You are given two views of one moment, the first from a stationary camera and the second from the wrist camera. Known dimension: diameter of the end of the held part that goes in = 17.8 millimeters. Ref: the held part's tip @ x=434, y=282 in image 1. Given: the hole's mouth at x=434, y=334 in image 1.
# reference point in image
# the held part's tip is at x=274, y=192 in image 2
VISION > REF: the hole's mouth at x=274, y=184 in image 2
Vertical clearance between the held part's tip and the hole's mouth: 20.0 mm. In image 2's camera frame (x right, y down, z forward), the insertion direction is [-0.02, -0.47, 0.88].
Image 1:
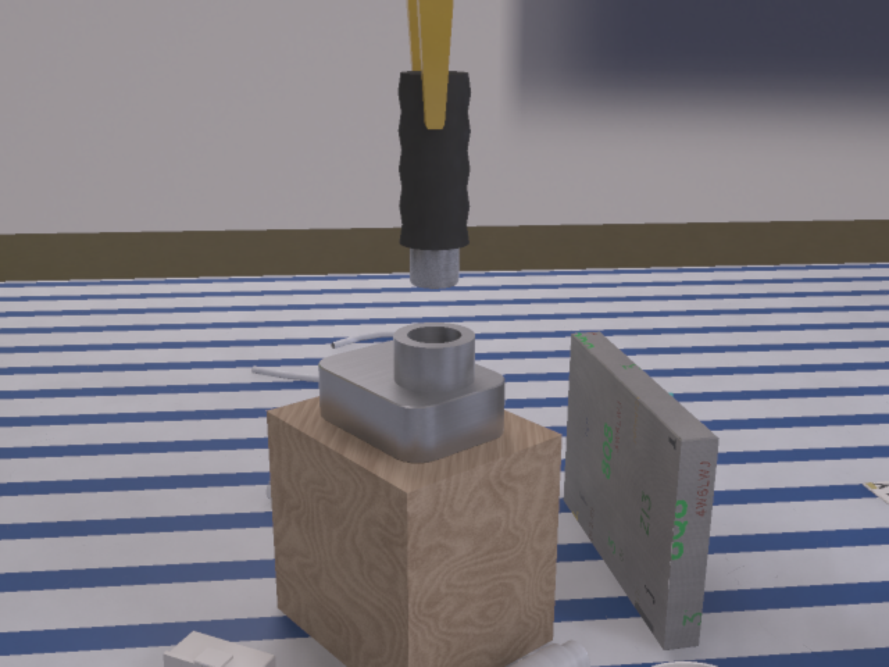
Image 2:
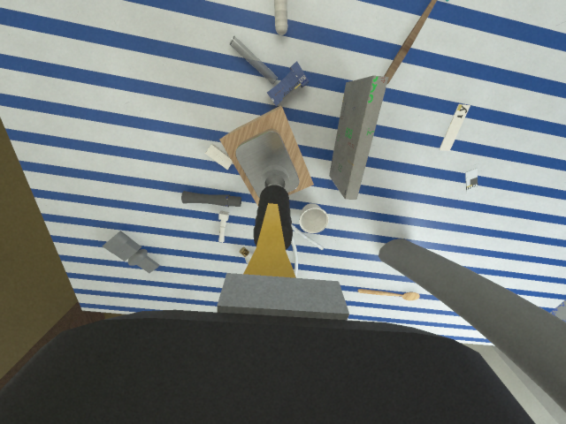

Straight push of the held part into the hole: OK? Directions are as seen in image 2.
Yes. It's lined up and straight, so slide it straight in.
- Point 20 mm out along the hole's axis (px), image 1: x=434, y=282
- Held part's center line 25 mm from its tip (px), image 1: x=434, y=214
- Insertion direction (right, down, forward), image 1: [-0.01, 0.95, 0.31]
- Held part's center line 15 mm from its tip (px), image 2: x=274, y=198
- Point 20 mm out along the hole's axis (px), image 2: x=274, y=192
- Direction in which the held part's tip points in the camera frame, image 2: [-0.02, -0.47, 0.88]
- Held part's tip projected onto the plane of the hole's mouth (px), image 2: x=274, y=184
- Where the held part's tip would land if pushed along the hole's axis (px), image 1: x=434, y=334
